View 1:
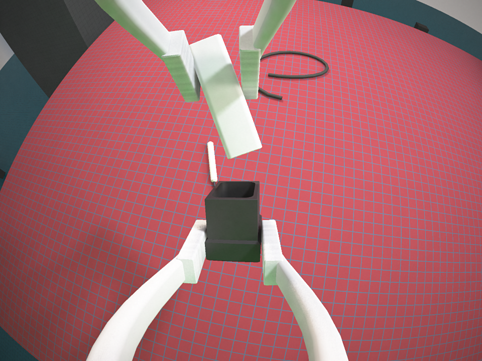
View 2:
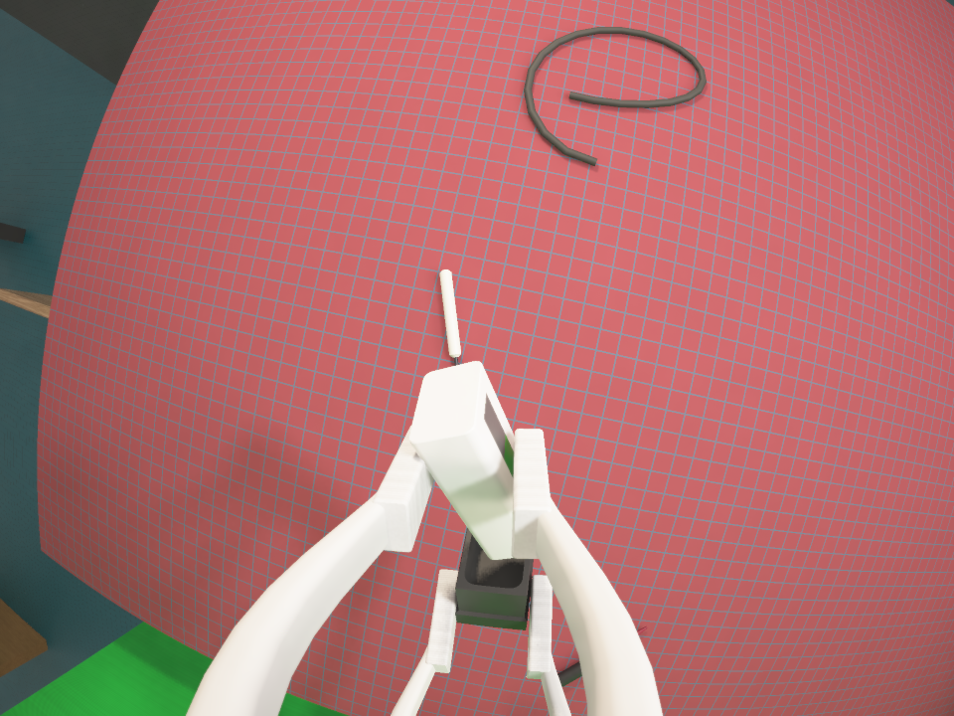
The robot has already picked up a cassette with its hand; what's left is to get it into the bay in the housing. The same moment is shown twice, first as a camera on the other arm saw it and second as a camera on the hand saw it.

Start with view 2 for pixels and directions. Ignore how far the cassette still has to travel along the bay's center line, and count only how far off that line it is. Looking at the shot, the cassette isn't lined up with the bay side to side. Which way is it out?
Right
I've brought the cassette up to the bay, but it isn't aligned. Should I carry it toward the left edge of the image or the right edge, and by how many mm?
The left edge, 6.2 mm
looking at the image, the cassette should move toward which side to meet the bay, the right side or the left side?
the left side
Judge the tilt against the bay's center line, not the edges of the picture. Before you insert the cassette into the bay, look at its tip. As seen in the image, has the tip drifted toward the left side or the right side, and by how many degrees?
The right side, 18.4 degrees
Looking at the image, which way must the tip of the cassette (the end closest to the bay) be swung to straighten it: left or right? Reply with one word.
left
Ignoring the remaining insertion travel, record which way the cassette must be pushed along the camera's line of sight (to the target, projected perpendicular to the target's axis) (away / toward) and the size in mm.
Away, 0.9 mm
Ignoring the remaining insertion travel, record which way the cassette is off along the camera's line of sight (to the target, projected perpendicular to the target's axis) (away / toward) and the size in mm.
Toward, 0.9 mm
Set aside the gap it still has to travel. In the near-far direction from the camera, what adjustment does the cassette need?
Move it farther from the camera.
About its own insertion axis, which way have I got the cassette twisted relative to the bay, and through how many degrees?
Counterclockwise, through 4.3 degrees.
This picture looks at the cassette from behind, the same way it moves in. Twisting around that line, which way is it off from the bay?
Counterclockwise.
